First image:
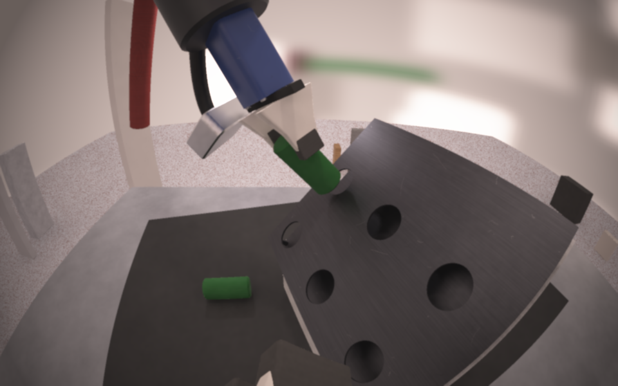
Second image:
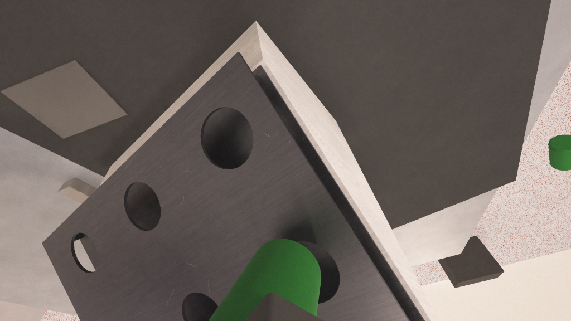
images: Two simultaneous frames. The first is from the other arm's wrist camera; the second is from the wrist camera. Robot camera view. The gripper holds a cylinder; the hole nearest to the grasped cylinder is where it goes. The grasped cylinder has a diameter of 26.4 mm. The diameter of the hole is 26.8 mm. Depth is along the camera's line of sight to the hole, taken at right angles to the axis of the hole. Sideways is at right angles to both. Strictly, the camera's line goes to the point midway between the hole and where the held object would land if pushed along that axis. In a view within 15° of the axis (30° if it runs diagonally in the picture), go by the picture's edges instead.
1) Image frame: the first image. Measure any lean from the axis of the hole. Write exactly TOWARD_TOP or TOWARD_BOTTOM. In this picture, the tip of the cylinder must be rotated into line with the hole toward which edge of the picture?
TOWARD_TOP

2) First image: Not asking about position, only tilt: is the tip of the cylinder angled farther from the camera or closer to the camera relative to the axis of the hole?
closer

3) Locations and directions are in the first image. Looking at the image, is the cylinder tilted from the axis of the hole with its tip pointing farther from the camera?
no
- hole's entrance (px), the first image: [340, 181]
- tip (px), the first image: [329, 183]
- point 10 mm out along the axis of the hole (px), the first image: [333, 175]
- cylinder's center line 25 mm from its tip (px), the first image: [310, 164]
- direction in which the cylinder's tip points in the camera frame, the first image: [0.63, 0.58, 0.51]
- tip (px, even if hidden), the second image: [286, 269]
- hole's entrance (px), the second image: [306, 272]
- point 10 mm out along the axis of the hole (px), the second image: [299, 288]
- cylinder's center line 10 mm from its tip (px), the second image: [279, 286]
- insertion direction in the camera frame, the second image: [0.35, -0.12, 0.93]
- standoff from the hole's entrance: 8 mm
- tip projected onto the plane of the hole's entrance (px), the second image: [293, 258]
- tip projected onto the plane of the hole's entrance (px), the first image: [335, 188]
